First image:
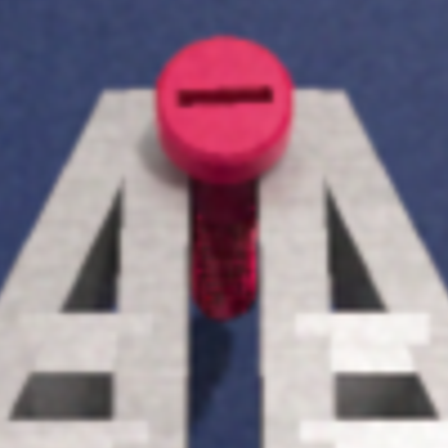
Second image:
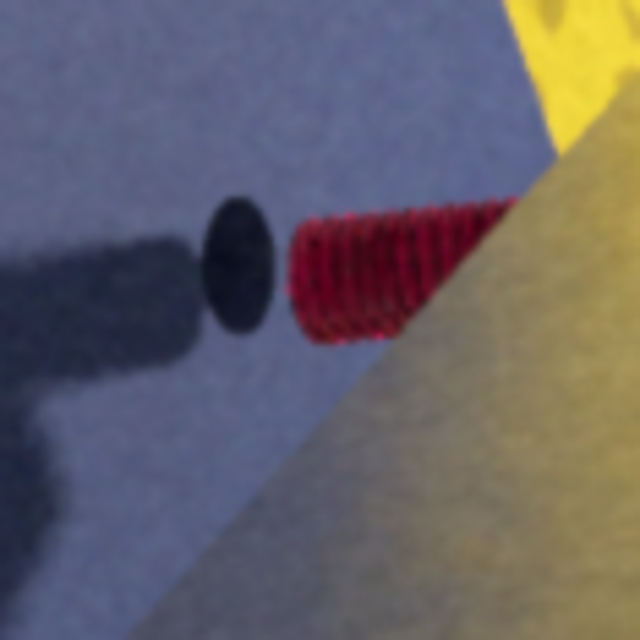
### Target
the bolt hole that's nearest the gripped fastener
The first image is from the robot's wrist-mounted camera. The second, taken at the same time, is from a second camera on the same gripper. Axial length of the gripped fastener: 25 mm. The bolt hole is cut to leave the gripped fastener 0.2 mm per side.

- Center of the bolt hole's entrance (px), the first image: [224, 286]
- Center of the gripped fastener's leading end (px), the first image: [222, 290]
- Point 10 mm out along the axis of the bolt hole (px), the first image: [224, 236]
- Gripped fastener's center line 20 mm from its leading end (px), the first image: [224, 136]
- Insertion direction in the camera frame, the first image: [0.00, 0.53, 0.85]
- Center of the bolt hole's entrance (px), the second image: [239, 265]
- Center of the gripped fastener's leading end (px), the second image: [311, 282]
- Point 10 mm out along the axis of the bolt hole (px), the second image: [527, 256]
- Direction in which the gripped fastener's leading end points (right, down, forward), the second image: [-0.95, 0.11, 0.30]
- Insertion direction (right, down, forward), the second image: [-0.91, 0.04, 0.41]
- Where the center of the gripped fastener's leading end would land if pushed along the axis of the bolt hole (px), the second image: [221, 285]
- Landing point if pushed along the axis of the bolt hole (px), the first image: [222, 306]
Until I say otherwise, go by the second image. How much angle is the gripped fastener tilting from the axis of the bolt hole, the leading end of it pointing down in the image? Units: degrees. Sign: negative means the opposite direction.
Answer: 4
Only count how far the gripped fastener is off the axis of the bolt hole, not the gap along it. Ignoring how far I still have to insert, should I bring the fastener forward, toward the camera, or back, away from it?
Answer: I should bring it back.
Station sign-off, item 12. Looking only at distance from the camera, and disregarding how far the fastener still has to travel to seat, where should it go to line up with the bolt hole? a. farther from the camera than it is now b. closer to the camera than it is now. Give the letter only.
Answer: a
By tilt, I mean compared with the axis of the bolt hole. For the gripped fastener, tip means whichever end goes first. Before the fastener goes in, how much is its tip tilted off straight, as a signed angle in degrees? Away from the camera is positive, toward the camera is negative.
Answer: -6°
